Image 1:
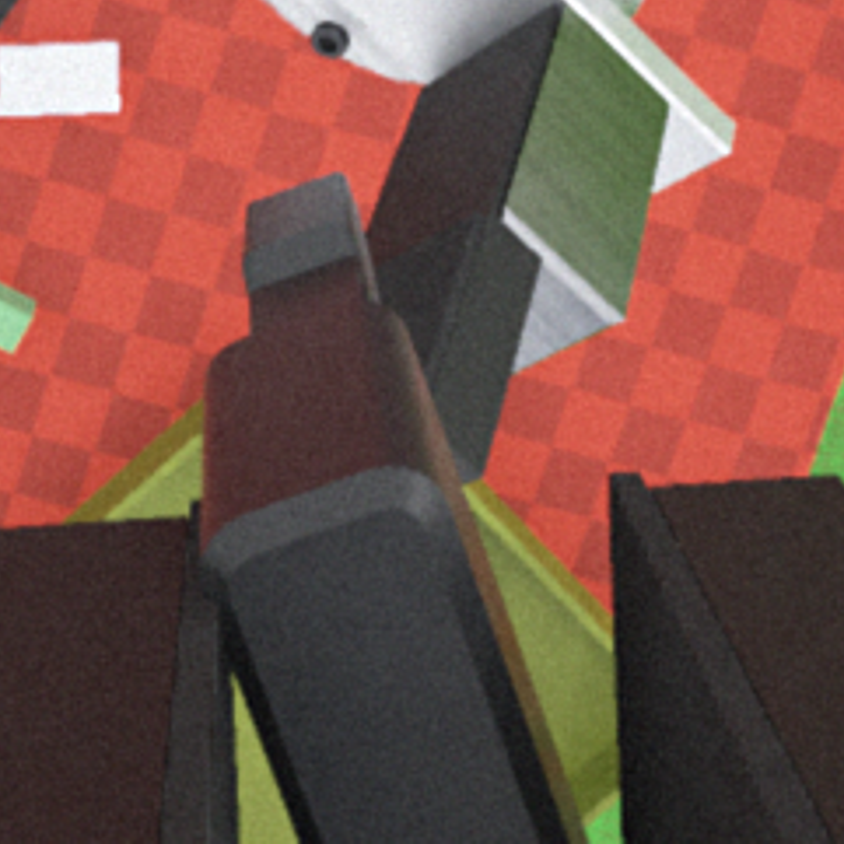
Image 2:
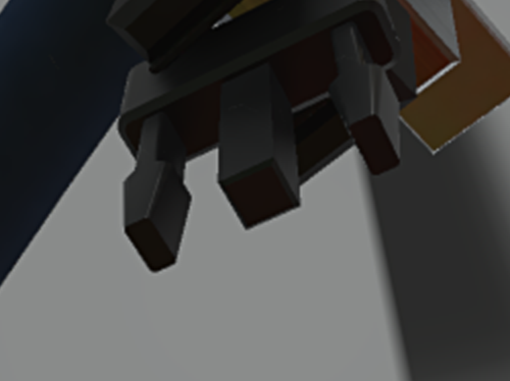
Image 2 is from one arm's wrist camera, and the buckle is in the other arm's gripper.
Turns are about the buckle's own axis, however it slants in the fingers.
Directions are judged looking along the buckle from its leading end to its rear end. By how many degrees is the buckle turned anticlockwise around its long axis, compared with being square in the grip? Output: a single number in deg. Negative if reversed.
-16.8

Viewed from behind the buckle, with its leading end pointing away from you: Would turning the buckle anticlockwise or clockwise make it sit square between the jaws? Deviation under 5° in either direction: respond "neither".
Clockwise
